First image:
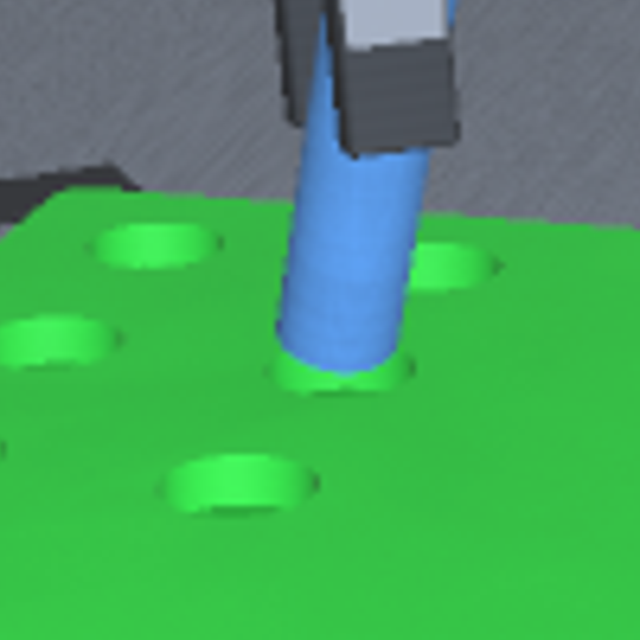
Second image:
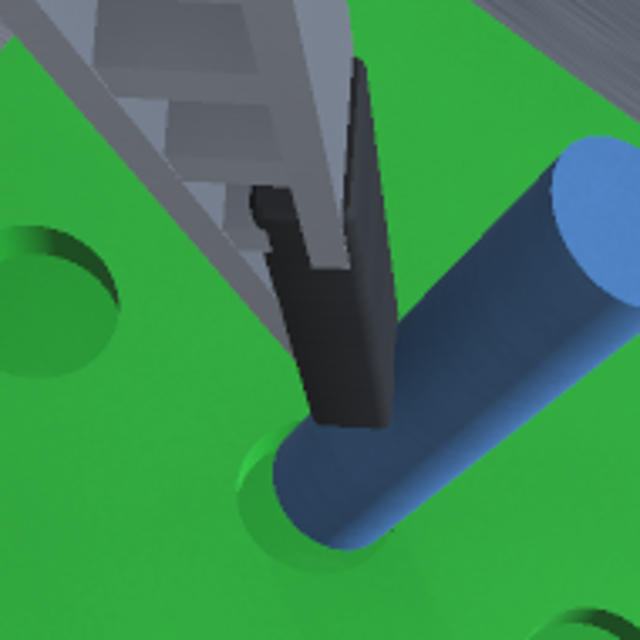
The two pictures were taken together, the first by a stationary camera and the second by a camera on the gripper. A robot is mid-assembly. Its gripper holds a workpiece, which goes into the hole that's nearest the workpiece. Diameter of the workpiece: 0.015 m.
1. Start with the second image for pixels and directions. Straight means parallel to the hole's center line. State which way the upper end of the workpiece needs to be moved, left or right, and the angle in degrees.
Left, 19.1 degrees

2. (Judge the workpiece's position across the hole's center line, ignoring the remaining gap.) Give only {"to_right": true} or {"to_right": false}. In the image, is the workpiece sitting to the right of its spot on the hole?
{"to_right": true}

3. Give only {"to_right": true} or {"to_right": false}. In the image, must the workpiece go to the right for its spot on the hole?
{"to_right": false}

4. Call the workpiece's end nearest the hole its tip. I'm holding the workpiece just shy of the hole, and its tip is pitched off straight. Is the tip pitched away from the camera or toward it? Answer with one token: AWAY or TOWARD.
TOWARD

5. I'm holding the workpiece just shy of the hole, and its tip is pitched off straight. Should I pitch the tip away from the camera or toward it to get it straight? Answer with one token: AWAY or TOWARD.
AWAY

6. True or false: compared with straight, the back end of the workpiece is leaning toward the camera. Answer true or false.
false
